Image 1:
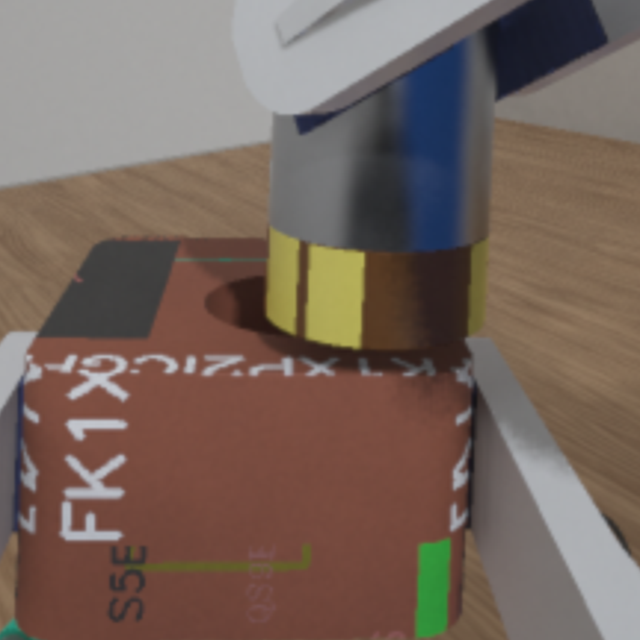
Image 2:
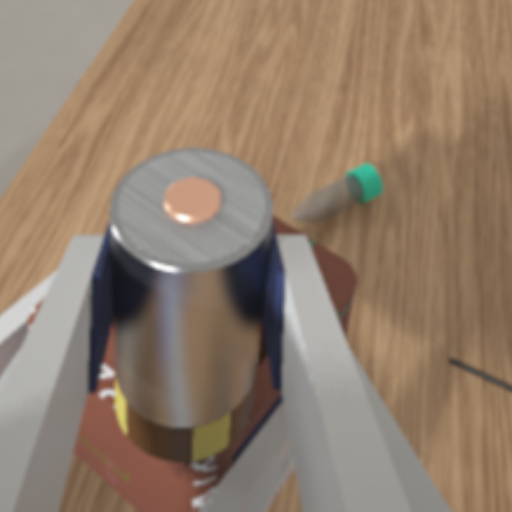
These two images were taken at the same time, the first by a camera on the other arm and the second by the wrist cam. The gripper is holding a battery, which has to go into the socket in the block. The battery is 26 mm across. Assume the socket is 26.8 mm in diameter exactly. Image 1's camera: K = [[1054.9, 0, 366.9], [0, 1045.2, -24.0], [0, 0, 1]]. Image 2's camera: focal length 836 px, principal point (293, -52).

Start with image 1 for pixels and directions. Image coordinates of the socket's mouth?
(306, 302)

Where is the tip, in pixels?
(374, 313)

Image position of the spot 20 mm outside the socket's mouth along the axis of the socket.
(312, 153)

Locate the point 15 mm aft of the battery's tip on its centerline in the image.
(380, 186)

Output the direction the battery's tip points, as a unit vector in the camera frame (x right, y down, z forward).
[-0.04, 1.00, 0.00]

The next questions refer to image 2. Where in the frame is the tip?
(185, 393)

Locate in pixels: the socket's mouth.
(210, 326)

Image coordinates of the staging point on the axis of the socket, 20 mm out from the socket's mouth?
(214, 261)

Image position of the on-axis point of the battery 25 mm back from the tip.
(188, 306)

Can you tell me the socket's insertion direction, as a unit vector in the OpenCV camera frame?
[-0.09, 0.87, 0.49]

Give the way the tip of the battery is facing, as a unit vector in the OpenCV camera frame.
[-0.09, 0.87, 0.49]

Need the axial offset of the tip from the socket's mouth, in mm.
4.0

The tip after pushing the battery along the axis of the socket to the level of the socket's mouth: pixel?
(185, 405)

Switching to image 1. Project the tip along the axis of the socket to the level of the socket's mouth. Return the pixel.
(373, 346)

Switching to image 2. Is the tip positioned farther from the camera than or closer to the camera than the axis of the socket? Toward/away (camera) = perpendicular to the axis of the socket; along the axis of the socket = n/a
closer

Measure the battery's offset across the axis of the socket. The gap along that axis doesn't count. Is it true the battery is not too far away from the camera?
Yes
